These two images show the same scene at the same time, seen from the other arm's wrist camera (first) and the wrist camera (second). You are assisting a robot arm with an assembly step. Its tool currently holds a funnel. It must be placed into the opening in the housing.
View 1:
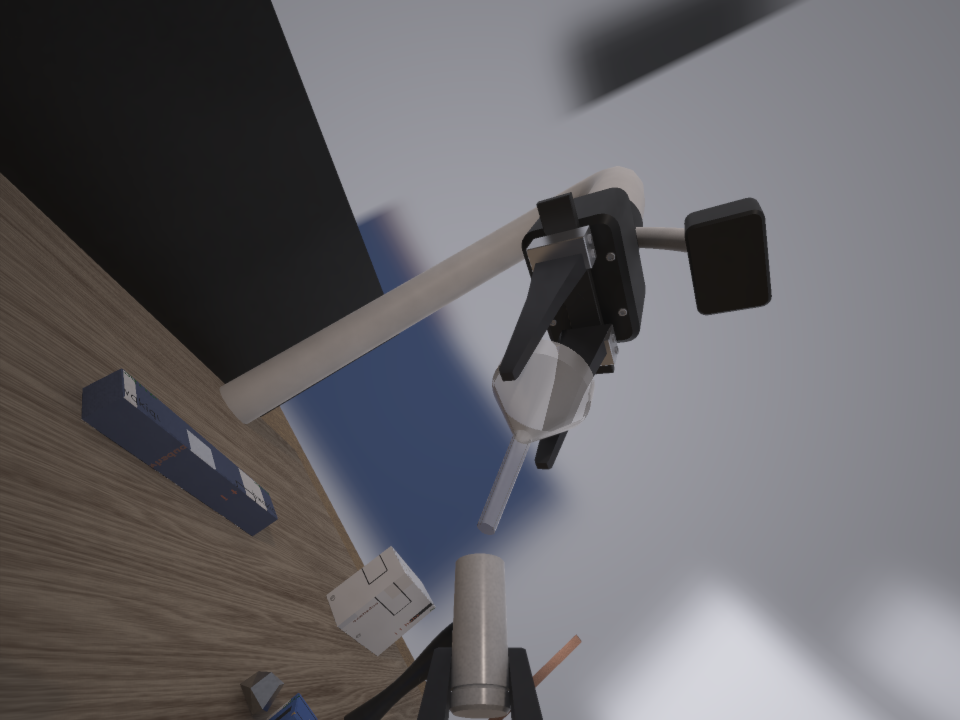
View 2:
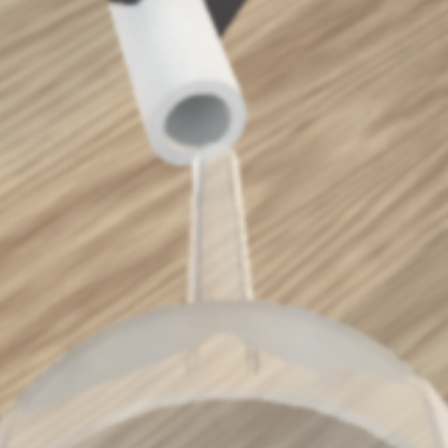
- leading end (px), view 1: (485,528)
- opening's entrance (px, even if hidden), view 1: (480,563)
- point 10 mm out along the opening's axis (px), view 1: (480,529)
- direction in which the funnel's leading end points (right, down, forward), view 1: [-0.35, 0.56, -0.75]
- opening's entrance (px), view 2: (197,123)
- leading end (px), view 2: (215,164)
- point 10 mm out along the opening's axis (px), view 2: (216,176)
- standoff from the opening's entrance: 9.9 mm
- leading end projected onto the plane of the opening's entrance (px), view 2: (197,111)
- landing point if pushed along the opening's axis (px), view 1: (486,562)
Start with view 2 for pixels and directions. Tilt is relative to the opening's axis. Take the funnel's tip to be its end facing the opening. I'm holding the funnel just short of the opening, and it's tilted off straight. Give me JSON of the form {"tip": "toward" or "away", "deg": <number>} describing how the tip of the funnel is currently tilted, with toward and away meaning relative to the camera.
{"tip": "away", "deg": 20.0}
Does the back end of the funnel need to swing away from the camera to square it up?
Yes
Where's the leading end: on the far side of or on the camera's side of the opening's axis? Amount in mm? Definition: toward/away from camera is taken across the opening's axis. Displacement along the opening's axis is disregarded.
camera's side, 1.8 mm
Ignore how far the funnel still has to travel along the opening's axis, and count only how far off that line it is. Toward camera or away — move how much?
1.8 mm away from the camera.
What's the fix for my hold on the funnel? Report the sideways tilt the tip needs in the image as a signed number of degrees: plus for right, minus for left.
-8.3°
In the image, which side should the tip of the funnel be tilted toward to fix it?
Left
